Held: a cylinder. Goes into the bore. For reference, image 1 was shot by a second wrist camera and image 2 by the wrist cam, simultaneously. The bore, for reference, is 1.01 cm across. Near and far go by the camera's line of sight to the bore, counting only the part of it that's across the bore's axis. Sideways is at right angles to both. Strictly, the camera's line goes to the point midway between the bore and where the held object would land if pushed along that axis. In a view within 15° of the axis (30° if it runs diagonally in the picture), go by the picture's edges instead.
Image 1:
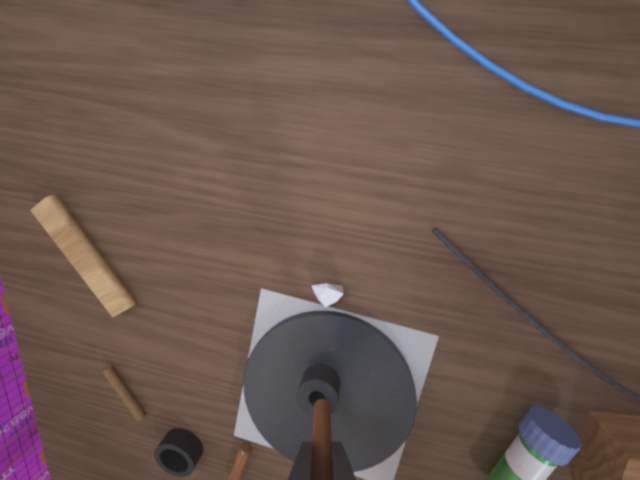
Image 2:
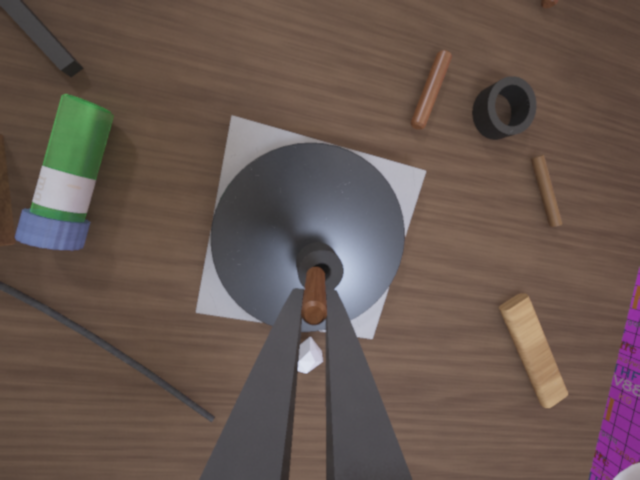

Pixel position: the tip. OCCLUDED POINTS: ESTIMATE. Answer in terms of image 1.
(322, 404)
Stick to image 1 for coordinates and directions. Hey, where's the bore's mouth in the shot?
(317, 399)
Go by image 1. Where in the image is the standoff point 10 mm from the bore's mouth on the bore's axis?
(314, 412)
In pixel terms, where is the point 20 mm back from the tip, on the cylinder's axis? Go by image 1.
(322, 435)
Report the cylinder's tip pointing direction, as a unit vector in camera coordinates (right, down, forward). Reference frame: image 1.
[0.01, -0.23, 0.97]
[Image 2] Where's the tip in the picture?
(315, 274)
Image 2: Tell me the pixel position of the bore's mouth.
(321, 272)
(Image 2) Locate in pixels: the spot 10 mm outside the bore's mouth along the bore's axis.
(324, 279)
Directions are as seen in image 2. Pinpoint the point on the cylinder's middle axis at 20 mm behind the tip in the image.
(315, 287)
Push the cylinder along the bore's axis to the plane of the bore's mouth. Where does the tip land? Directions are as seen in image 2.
(314, 272)
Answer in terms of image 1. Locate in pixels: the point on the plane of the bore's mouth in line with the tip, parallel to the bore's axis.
(323, 400)
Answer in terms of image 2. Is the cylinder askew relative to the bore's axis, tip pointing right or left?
right
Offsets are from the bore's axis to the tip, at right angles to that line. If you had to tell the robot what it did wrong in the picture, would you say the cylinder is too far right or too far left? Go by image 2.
I'd say it's too far left.
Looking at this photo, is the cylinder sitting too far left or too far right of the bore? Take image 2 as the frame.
It's sitting too far left.
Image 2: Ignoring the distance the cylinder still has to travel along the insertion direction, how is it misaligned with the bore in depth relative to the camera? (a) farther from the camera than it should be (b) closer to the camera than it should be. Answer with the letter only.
b
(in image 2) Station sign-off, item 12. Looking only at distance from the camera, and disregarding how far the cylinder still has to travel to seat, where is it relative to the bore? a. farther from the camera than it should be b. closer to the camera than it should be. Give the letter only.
b
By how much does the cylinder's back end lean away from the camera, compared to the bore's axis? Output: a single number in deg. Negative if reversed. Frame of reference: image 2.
-7.2
